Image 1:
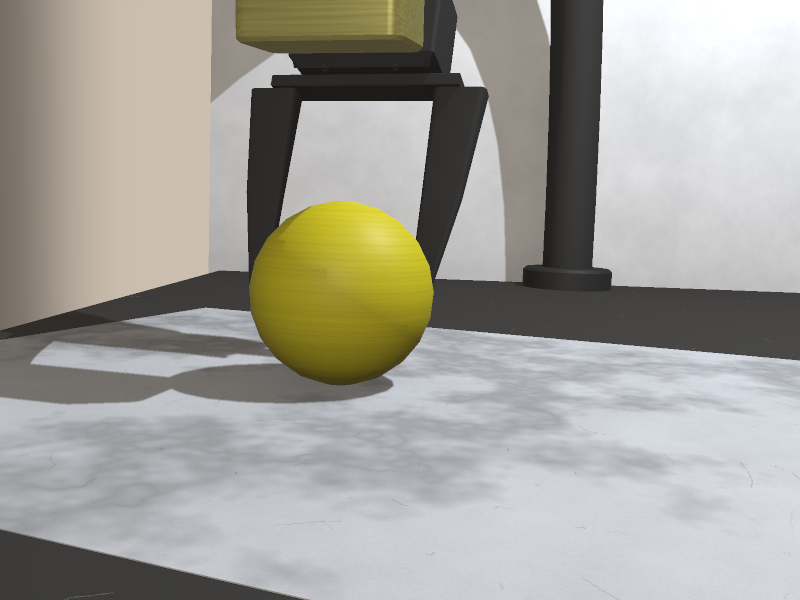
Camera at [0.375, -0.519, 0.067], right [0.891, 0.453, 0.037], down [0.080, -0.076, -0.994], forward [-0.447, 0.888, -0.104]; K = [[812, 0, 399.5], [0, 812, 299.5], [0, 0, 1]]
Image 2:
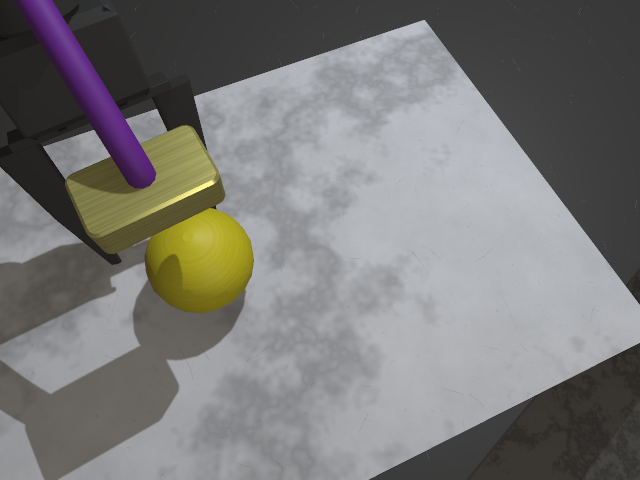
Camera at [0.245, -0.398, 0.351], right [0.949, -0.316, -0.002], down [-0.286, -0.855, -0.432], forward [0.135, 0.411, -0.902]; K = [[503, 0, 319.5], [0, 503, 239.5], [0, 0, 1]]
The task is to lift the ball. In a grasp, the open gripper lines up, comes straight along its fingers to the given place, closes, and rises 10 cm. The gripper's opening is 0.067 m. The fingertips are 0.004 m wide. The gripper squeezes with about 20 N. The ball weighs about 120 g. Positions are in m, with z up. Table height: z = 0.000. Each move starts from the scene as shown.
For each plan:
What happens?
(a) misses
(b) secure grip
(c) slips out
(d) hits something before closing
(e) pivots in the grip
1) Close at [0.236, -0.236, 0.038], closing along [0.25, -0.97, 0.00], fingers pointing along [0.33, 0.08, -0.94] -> c
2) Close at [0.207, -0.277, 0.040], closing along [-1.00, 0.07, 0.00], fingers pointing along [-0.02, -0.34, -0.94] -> c
